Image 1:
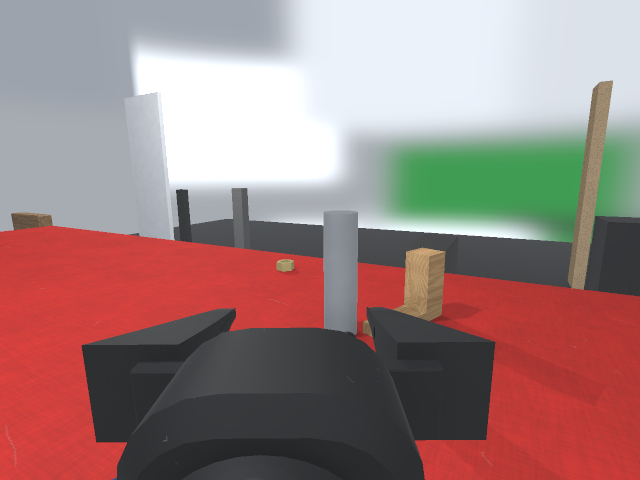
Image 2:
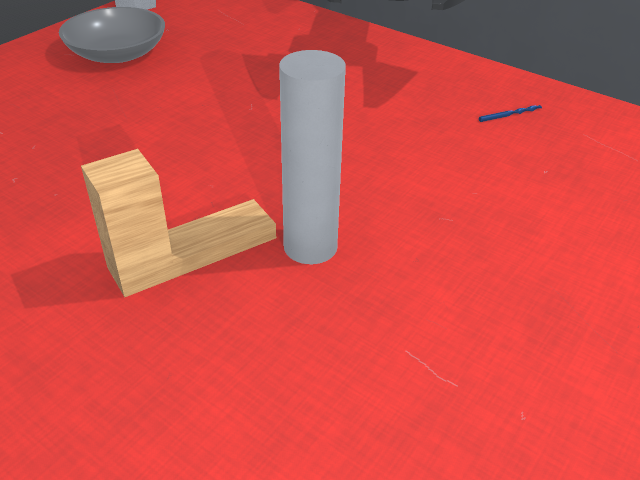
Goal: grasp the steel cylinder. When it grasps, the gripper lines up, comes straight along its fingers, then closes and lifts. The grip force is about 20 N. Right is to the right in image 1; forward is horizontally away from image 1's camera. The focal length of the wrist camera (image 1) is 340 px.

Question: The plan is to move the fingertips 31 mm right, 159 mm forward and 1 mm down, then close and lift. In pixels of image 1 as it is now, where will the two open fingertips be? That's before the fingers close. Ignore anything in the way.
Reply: (309, 246) and (376, 245)

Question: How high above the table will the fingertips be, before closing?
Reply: 87 mm

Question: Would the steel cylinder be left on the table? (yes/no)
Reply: no

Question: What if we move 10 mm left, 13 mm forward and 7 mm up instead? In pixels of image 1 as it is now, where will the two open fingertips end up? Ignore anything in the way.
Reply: (221, 290) and (343, 289)

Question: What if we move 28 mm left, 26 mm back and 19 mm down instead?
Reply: (156, 380) and (307, 379)

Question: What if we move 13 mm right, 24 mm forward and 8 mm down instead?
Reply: (269, 308) and (382, 307)

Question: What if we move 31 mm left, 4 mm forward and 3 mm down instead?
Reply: (175, 316) and (302, 315)
